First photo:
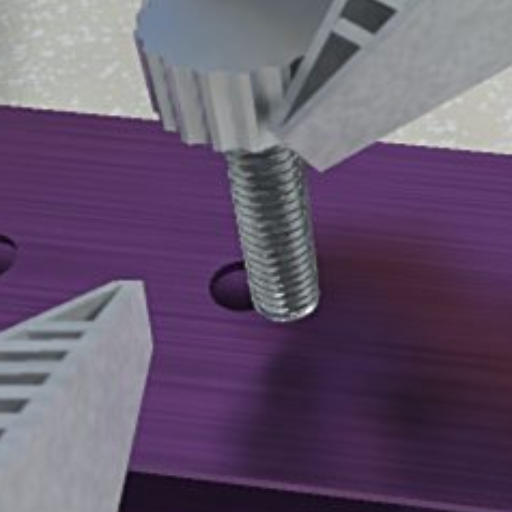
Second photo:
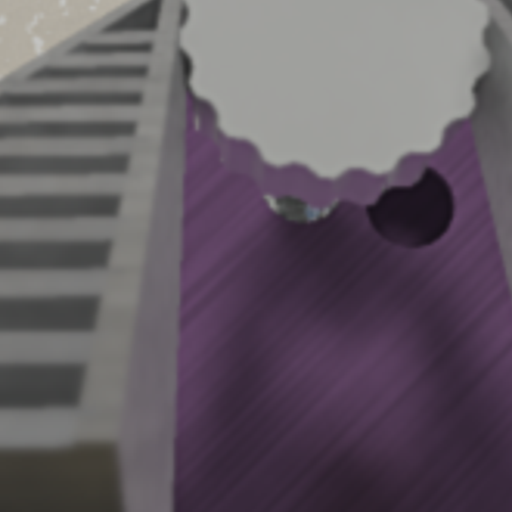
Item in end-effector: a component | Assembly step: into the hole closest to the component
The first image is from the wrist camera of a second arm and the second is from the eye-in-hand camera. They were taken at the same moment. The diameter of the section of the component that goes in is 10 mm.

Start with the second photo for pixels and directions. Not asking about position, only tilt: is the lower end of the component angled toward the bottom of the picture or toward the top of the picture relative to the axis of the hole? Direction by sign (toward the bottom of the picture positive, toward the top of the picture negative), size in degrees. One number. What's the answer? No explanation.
0
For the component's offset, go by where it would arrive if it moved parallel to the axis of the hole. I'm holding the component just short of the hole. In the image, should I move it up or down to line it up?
down
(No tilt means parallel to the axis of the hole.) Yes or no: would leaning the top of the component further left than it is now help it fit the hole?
yes
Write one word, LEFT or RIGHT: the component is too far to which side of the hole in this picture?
LEFT
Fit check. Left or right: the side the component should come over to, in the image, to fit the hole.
Right
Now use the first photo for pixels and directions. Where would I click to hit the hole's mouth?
[243, 285]
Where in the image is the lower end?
[286, 298]
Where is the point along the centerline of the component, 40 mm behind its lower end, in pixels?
[249, 53]
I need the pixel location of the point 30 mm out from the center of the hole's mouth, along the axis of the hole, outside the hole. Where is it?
[224, 141]
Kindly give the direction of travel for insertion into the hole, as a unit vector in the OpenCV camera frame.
[-0.02, 0.61, 0.79]
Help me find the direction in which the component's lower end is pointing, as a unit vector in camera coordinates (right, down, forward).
[0.05, 0.66, 0.75]
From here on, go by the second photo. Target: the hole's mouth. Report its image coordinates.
[410, 204]
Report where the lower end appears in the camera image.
[301, 182]
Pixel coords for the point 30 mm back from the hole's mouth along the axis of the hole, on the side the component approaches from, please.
[430, 129]
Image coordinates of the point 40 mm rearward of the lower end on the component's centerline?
[329, 50]
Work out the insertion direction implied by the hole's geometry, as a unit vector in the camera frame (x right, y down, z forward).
[0.09, 0.38, 0.92]
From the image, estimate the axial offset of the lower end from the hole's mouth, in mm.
9 mm
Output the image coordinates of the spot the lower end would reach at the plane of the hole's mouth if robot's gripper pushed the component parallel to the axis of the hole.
[304, 201]
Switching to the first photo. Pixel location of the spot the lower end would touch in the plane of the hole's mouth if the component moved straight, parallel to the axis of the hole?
[289, 337]
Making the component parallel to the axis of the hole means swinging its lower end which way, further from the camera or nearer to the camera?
further
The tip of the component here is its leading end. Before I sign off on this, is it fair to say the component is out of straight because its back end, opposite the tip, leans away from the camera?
Yes
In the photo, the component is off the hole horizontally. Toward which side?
The right side
